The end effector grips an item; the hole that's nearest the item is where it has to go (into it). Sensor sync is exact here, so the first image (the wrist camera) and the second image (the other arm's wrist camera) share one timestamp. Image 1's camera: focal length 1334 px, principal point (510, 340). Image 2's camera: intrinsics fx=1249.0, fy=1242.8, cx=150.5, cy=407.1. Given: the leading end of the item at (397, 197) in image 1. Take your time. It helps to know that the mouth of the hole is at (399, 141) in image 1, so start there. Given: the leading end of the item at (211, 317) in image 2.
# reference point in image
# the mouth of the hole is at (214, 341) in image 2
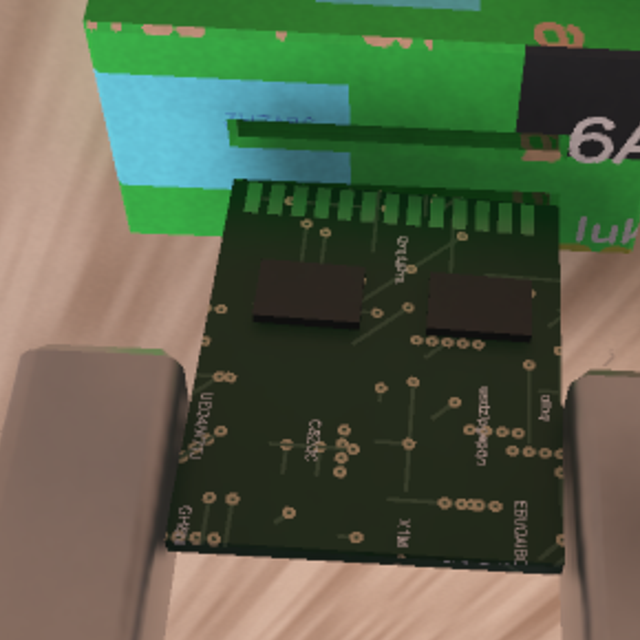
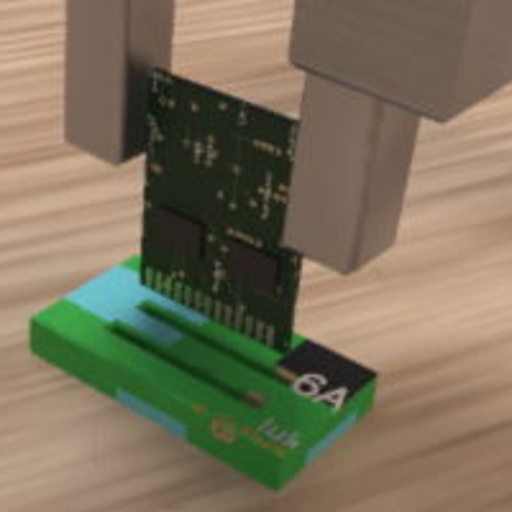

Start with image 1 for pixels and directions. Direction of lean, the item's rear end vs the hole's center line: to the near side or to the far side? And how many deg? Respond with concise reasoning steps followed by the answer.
Leading end at (397, 197)
30 mm back along its center line: (372, 484)
If it were straight, that would be at (384, 492)
The difference has a component of 6.9 px to the near side
At about 6.52 px/mm, that's 6.9 / 6.52 = 1.1 mm
Its rear end leans asin(1.1 / 30) = 2° that way, so its leading end points to the far side
Final answer: 2 degrees to the near side

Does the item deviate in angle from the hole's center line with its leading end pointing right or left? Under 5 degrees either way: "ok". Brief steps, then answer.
Leading end at (397, 197)
30 mm back along its center line: (372, 484)
If it were straight, that would be at (384, 492)
The difference has a component of 12.7 px left
At about 13.26 px/mm, that's 12.7 / 13.26 = 1.0 mm
Its rear end leans asin(1.0 / 30) = 2° that way, so its leading end points right
Final answer: ok

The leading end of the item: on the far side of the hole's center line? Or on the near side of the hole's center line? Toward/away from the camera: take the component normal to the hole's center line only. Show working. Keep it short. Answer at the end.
Image 1: leading end at (397, 197), hole at (399, 141)
Image 2: leading end at (211, 317), hole at (214, 341)
Let g be the gap along the axis, d the offset away from image 1's camera, and s the offset to the right in image 1
s ≈ 0.0 mm
In image 1 it looks 5.0 mm out along the axis: 0.72 g + 0.7 d = 5.0
In image 2 it looks 3.8 mm out along the axis: 0.81 g - 0.49 d - 0.34 s = 3.8
Solving: g = 5.6 mm, d = 1.4 mm
Final answer: Far side

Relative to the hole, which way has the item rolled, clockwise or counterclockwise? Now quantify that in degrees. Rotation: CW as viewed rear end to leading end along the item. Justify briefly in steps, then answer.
Across its leading end, its midline runs from (234, 183) to (557, 210)
Matched to the hole, that would run from (234, 186) to (558, 208)
So it's rolled about 1° clockwise
Final answer: 1 degree clockwise
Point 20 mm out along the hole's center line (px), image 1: (392, 317)
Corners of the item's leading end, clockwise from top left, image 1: (233, 177), (559, 204), (556, 216), (234, 190)
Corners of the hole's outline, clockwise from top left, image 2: (139, 307), (148, 302), (294, 377), (286, 383)
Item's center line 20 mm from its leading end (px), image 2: (222, 202)
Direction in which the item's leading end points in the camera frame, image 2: [-0.05, 0.80, 0.60]
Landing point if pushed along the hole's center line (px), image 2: (209, 345)
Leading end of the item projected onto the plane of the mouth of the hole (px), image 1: (399, 152)

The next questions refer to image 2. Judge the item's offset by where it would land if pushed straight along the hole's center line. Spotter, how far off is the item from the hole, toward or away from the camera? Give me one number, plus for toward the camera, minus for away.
+1.2 mm

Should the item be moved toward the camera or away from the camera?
away from the camera
